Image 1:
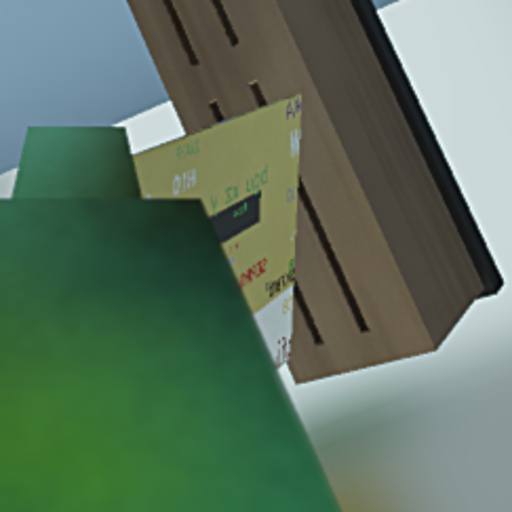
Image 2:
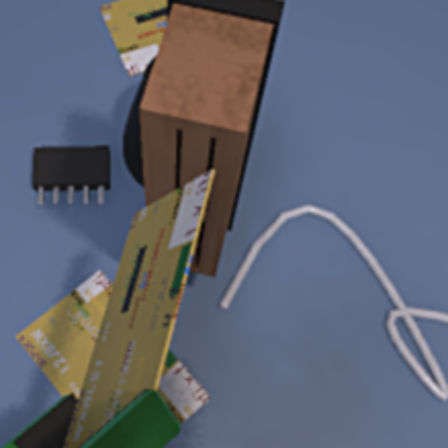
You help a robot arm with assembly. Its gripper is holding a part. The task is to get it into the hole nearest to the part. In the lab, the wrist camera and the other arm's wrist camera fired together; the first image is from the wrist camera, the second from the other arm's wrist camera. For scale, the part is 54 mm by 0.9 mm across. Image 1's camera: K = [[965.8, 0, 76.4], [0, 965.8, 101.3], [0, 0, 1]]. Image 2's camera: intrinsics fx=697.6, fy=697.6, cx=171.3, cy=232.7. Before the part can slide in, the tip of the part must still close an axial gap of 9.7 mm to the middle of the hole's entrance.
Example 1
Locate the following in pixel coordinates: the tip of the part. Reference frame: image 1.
(294, 229)
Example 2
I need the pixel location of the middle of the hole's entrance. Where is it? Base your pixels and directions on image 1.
(308, 205)
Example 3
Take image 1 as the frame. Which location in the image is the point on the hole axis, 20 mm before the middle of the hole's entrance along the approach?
(267, 230)
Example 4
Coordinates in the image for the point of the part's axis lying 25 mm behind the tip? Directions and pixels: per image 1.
(238, 265)
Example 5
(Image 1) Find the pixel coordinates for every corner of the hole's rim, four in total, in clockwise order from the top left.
(250, 87), (257, 83), (367, 328), (359, 330)
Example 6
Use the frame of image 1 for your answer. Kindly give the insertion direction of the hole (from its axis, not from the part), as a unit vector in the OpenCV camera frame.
[0.57, -0.15, 0.81]
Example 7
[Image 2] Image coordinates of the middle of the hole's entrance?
(177, 171)
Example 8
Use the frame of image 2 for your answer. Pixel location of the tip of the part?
(170, 193)
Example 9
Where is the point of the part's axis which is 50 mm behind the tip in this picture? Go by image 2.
(129, 338)
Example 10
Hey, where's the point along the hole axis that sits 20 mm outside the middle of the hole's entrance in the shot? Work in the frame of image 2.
(162, 224)
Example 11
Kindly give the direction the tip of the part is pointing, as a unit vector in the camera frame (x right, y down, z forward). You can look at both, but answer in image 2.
[0.25, -0.90, 0.37]
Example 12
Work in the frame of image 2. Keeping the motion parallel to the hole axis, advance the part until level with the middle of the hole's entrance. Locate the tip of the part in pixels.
(178, 168)
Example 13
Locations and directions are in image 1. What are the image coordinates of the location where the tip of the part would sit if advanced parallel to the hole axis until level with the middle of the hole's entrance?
(312, 217)
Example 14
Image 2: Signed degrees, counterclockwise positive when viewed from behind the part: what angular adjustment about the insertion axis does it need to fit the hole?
+29
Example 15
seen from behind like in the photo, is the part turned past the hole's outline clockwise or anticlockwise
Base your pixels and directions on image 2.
clockwise
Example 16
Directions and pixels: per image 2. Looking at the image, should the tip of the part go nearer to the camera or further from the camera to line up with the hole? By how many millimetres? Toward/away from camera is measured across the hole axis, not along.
further, 2.5 mm
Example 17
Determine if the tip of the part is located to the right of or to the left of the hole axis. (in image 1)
right
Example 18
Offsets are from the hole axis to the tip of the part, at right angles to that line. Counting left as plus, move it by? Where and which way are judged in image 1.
1.1 mm
